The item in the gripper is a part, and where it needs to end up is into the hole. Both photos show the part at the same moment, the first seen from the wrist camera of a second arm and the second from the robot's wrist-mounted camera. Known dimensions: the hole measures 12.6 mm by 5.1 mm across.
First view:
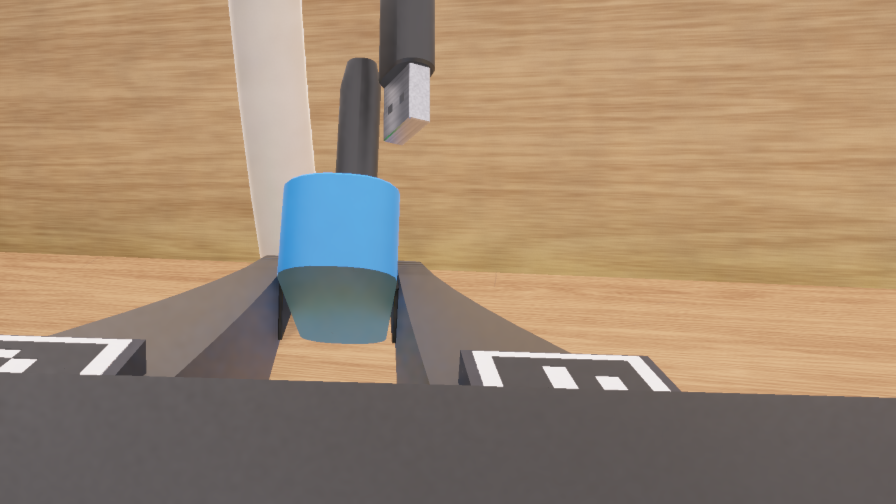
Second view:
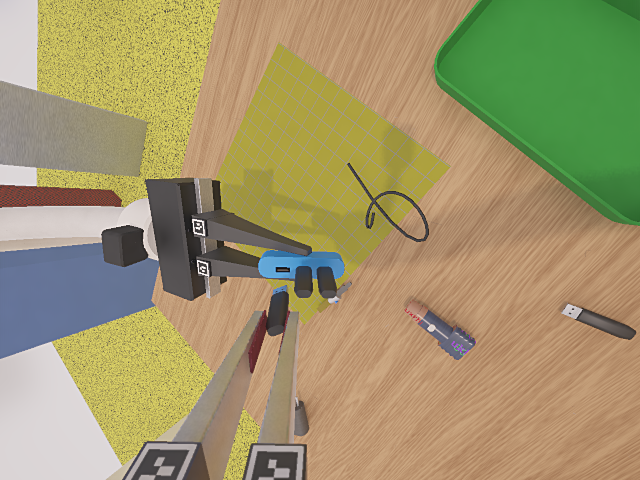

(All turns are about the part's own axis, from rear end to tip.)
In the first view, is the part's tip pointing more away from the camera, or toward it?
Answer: Toward
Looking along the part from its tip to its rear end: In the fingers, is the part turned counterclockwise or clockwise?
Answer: Clockwise
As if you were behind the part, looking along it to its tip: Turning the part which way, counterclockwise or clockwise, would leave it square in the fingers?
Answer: Clockwise
